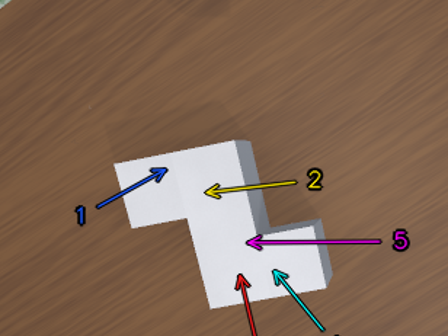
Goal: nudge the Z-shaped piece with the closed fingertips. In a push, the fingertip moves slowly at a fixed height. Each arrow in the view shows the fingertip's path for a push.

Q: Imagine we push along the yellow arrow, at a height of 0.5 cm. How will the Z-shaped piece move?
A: It slides, and turns counterclockwise by about 25° (seen from above).
